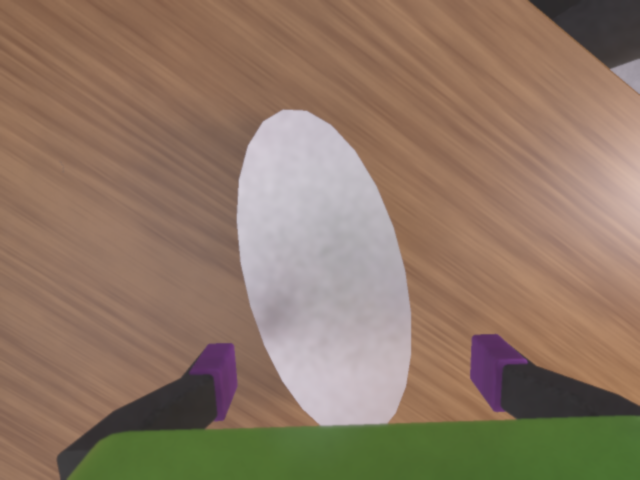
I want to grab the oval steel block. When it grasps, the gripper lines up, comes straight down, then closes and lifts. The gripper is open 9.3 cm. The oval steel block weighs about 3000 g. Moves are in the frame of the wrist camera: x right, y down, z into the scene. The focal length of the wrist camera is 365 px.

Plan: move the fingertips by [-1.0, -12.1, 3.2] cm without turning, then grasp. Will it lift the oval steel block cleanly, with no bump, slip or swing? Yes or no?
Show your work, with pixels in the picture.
Open fingertips: [231, 93] and [423, 85]
Their height above the table: 1.5 cm
Way in: clear.
Between the pads: nothing. They close 0.5 cm to the side of it.
Answer: No

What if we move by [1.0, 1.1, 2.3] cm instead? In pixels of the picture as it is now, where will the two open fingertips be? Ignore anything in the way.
[268, 371] and [471, 364]

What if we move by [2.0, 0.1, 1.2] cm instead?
[288, 357] and [504, 350]

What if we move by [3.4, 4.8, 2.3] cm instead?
[321, 453] and [523, 446]

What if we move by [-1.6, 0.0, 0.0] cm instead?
[196, 365] and [429, 357]
